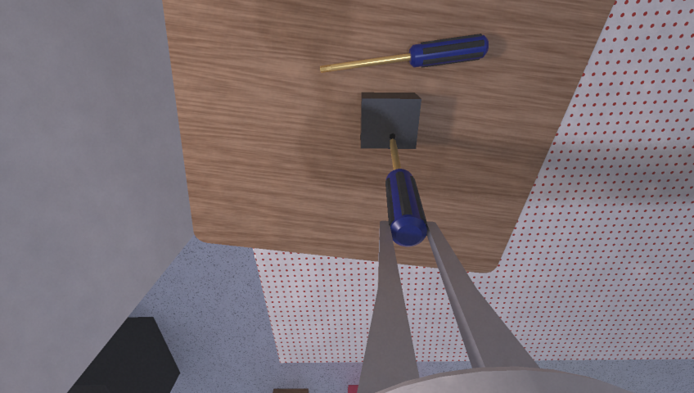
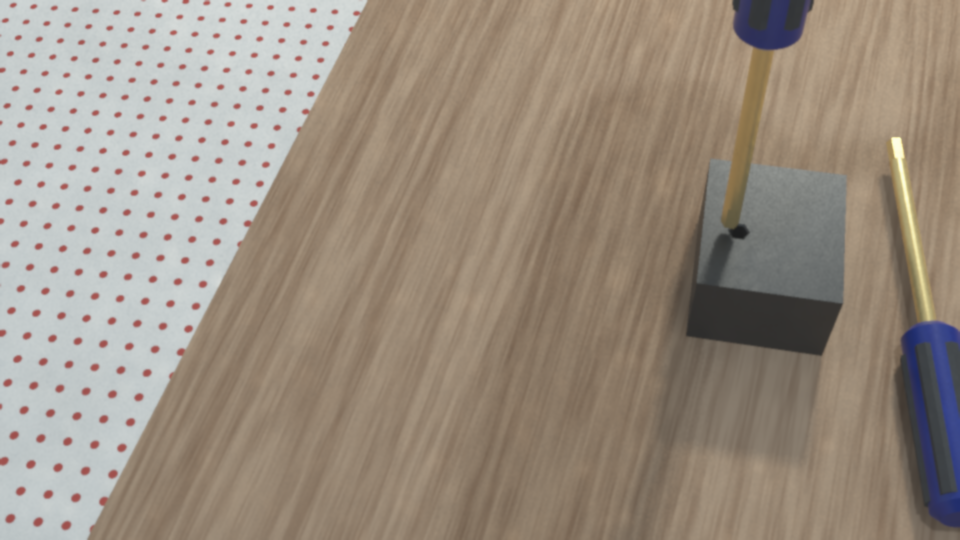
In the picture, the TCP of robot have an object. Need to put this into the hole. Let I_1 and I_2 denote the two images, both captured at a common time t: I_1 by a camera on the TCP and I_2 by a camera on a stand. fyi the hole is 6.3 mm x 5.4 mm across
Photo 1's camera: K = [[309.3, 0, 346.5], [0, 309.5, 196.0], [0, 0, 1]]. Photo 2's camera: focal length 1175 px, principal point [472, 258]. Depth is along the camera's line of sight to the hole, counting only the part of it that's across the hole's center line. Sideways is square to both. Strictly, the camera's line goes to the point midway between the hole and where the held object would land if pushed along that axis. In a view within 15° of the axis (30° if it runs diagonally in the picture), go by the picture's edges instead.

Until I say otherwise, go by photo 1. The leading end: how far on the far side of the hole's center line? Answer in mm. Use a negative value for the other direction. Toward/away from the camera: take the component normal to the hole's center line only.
3.2

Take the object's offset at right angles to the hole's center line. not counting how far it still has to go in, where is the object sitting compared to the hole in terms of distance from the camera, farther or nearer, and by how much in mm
farther, 3.2 mm

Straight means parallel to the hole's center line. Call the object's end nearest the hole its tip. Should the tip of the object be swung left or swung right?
It should be swung left.

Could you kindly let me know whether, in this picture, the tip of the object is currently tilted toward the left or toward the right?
The tip is tilted toward the right.
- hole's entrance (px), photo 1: [392, 136]
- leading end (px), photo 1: [392, 141]
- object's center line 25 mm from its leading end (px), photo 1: [394, 150]
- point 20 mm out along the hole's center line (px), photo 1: [395, 143]
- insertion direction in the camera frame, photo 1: [0.02, -0.46, 0.89]
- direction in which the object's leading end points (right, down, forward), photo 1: [0.07, -0.48, 0.88]
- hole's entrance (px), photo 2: [738, 231]
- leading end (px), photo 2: [729, 222]
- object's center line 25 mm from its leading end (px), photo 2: [739, 172]
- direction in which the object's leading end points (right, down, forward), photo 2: [0.05, 0.61, 0.79]
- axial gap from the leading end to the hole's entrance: 3.6 mm
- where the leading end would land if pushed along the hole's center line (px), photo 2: [728, 229]
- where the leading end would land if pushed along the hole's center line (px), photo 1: [392, 140]

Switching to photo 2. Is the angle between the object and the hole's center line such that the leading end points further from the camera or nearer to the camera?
nearer

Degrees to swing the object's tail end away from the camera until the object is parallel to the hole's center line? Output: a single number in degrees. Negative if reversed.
-3
